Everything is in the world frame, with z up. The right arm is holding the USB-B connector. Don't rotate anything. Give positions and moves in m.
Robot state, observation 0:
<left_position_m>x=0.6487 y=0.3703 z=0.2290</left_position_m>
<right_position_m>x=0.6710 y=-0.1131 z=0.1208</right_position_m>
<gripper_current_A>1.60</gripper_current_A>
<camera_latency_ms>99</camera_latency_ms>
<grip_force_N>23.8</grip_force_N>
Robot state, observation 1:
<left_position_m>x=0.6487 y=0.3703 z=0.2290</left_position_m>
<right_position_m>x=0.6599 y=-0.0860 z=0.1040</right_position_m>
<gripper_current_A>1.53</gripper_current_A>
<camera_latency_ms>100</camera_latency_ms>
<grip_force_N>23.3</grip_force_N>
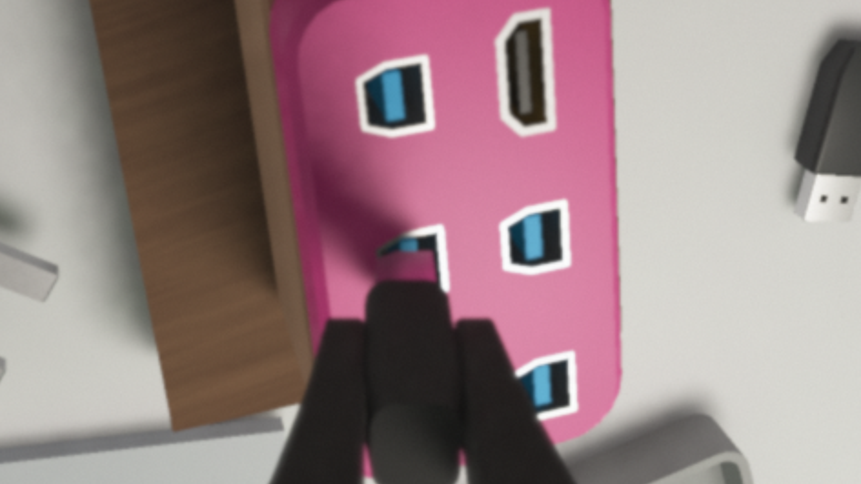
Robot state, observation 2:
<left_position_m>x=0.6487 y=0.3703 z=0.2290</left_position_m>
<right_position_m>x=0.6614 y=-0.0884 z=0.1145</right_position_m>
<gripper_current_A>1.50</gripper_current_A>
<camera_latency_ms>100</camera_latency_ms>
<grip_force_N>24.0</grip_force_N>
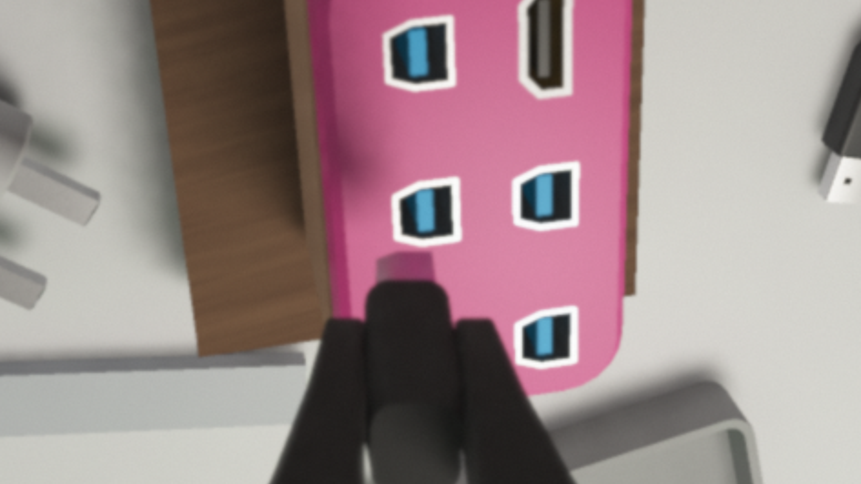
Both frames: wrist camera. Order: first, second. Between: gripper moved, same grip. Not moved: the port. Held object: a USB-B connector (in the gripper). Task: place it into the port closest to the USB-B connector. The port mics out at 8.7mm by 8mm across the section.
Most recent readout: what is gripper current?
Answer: 1.50 A
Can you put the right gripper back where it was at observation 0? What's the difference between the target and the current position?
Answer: x=0.0096 y=-0.0247 z=0.0063
